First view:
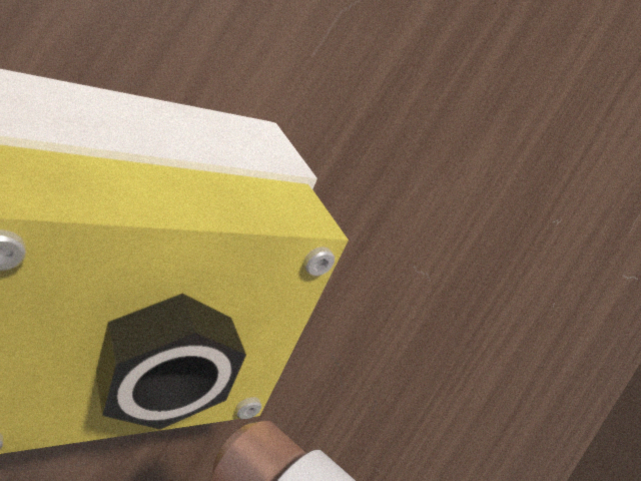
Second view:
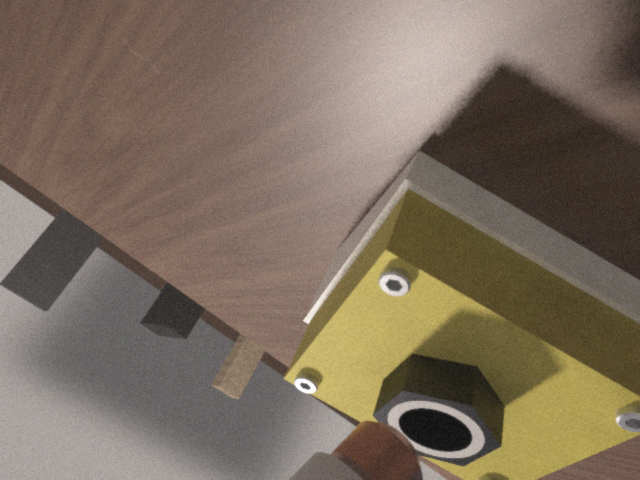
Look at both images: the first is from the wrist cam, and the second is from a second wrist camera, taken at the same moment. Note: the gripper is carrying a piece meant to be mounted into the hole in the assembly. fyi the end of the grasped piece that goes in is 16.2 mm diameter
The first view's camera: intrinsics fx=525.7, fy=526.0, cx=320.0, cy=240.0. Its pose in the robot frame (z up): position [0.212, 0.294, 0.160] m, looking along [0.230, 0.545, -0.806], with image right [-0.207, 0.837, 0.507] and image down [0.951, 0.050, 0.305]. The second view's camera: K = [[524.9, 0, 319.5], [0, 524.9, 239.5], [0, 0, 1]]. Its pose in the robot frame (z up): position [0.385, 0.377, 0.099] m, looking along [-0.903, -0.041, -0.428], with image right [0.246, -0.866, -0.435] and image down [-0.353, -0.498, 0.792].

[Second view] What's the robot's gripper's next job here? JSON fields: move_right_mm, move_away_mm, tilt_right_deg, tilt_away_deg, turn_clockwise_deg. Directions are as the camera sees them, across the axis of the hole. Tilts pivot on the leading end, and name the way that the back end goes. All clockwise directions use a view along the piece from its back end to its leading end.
{"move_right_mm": 7.2, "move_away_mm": 10.1, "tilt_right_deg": 24, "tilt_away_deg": 1, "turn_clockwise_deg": 0}
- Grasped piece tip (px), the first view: (235, 447)
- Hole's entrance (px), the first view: (176, 384)
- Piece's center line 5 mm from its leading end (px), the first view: (253, 464)
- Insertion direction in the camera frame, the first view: [-0.40, -0.62, 0.68]
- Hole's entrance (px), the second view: (434, 430)
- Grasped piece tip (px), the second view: (396, 445)
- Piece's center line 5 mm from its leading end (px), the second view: (380, 463)
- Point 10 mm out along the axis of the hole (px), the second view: (426, 471)
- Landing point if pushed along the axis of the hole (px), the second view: (407, 396)
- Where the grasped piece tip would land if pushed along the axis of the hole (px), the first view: (219, 398)
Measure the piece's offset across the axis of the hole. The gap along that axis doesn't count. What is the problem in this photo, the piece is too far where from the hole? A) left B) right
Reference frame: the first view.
B
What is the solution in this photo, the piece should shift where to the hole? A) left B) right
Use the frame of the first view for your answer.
A
